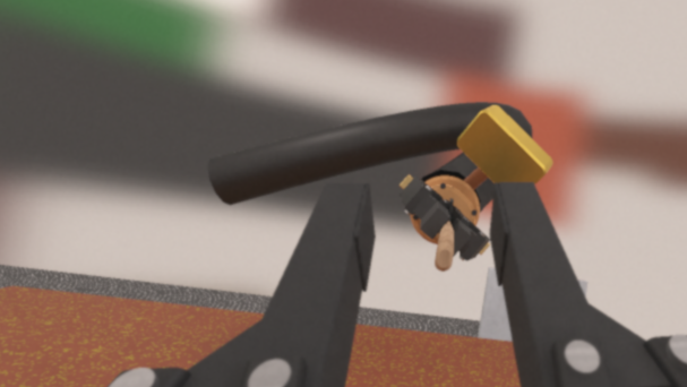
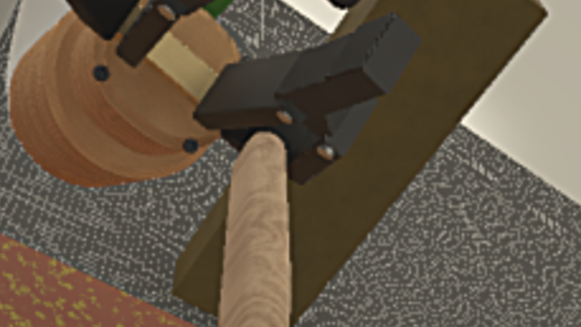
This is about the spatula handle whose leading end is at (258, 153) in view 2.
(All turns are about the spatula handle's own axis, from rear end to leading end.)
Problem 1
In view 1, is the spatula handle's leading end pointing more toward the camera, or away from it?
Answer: Toward
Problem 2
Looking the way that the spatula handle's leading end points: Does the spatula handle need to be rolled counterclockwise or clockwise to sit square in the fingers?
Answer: Counterclockwise
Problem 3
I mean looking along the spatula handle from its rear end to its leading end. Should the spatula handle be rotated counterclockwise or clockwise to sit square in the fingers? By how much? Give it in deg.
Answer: 31.7 deg counterclockwise
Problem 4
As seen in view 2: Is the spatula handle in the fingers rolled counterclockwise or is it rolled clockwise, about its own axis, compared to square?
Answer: Clockwise
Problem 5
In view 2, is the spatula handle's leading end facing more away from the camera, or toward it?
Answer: Away
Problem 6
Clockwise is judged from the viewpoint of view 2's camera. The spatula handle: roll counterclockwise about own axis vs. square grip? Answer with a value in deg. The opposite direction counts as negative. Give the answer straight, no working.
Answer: -31.7
